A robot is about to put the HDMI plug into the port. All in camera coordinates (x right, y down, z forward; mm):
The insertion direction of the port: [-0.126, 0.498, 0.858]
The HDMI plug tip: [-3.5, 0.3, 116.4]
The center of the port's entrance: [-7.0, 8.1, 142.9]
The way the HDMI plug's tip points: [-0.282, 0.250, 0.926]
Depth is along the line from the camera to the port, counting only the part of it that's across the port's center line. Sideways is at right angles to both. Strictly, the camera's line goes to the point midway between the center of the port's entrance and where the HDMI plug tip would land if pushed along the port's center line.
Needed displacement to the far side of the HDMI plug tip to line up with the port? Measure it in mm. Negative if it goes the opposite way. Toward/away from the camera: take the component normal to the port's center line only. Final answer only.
+6.5
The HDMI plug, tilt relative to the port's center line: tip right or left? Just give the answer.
Left
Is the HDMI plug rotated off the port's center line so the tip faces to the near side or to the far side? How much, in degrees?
13 deg to the far side
